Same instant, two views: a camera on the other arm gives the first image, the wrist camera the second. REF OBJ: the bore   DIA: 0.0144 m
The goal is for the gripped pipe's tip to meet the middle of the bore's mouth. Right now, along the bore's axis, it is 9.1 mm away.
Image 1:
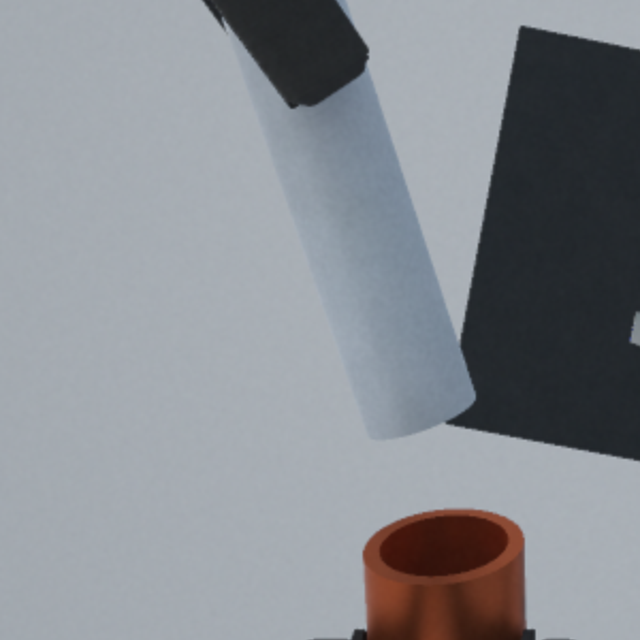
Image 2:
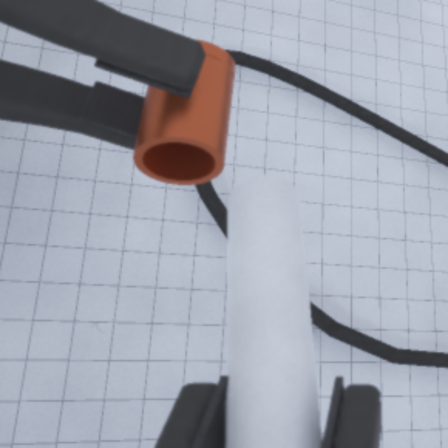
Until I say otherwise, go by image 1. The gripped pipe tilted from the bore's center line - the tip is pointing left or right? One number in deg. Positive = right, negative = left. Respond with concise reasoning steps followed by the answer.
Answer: Tip at [421, 414]
30 mm back along its center line: [345, 189]
If it were straight, that would be at [412, 180]
The difference has a component of 67.1 px left
At about 8.46 px/mm, that's 67.1 / 8.46 = 7.9 mm
Its back end leans asin(7.9 / 30) = 15° that way, so its tip points right
=> 15
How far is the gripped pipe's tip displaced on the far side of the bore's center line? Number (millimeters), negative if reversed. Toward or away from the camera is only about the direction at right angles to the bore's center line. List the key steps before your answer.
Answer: Image 1: tip at [421, 414], bore at [444, 544]
Image 2: tip at [264, 201], bore at [179, 162]
Let g be the gap along the axis, d the offset away from image 1's camera, and s the offset to the right in image 1
s ≈ -2.0 mm
In image 1 it looks 16.0 mm out along the axis: 0.89 g + 0.45 d = 16.0
In image 2 it looks 17.3 mm across the axis (right is positive): 1.0 d + 0.07 s = 17.3
Solving: g = 9.2 mm, d = 17.4 mm
=> 17.4
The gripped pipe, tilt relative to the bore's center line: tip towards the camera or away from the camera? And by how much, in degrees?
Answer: Towards, 4°
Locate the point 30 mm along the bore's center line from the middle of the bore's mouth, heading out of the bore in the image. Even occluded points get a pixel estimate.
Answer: [434, 287]
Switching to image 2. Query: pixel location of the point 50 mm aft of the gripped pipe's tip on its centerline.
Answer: [274, 431]
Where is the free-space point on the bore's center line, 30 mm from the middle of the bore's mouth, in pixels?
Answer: [157, 300]
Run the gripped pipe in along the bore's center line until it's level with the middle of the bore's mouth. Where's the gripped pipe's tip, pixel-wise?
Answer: [267, 163]
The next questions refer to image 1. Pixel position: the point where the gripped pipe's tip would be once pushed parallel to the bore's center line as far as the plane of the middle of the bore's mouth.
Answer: [424, 481]
